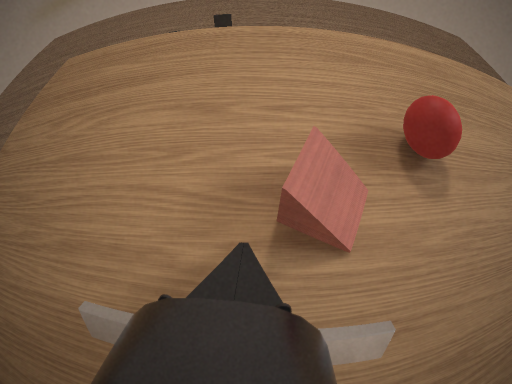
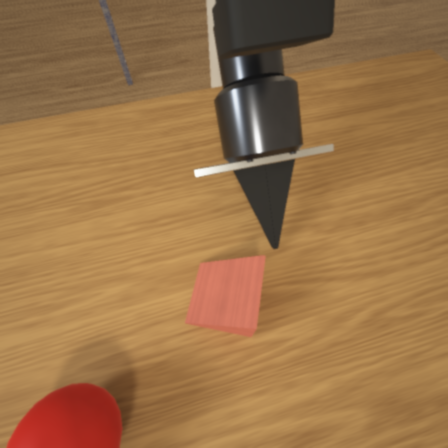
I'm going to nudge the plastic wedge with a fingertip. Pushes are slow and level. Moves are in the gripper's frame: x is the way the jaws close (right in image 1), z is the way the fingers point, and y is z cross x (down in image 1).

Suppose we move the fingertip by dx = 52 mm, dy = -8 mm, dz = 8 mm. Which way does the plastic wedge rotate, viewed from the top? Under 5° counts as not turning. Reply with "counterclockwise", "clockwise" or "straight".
counterclockwise
